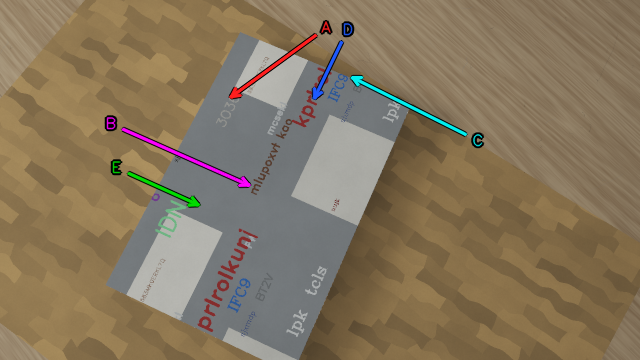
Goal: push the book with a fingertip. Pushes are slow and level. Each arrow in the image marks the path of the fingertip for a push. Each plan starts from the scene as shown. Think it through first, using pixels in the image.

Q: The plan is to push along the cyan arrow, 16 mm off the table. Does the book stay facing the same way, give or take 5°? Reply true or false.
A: Center of mass: (265, 194)
Path: (465, 134) to (352, 77)
Looking along the push, its line passes 106 mm right of the center of mass.
Pushing on the right turns it counterclockwise.
Answer: false

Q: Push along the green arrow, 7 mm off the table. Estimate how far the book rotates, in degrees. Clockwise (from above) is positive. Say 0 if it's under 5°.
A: Center of mass: (265, 194)
Path: (129, 173) to (198, 204)
Looking along the push, its line passes 26 mm right of the center of mass.
Pushing on the right turns it counterclockwise.
Answer: -11

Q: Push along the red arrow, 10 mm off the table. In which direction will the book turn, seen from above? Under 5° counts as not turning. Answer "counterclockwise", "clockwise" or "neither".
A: Center of mass: (265, 194)
Path: (315, 35) to (231, 96)
Looking along the push, its line passes 75 mm right of the center of mass.
Pushing on the right turns it counterclockwise.
Answer: counterclockwise
